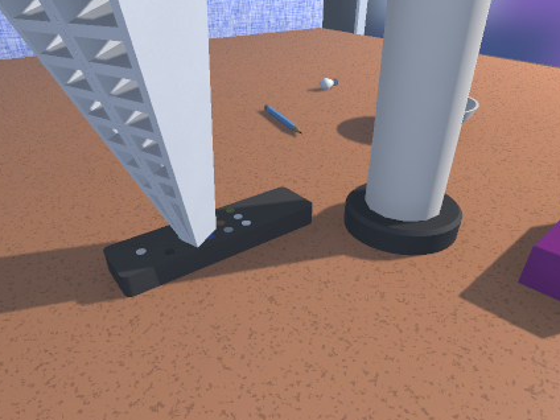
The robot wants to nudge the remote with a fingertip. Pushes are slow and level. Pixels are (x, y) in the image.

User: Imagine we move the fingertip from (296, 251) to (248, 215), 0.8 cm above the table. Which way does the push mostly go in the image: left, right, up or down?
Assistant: left

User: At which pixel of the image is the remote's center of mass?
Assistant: (216, 234)

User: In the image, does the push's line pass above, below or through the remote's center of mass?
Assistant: Above it

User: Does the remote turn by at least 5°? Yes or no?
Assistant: Yes
